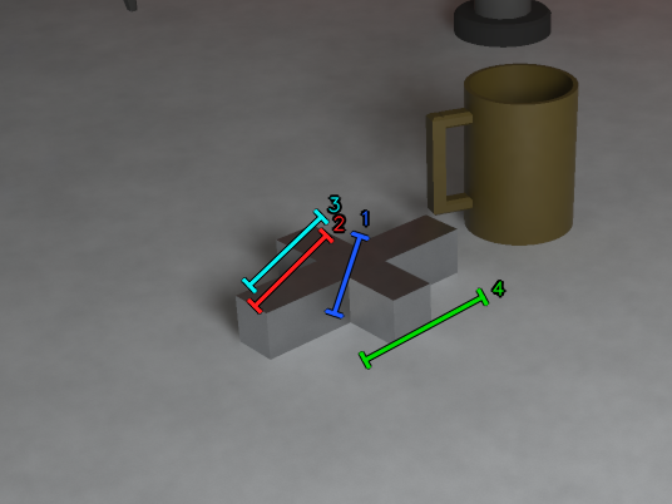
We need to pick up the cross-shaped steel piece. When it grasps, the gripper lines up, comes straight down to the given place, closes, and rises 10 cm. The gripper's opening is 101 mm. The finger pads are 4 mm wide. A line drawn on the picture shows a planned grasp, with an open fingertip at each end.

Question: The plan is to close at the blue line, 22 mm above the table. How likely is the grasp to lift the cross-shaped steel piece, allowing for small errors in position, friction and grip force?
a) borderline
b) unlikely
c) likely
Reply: c
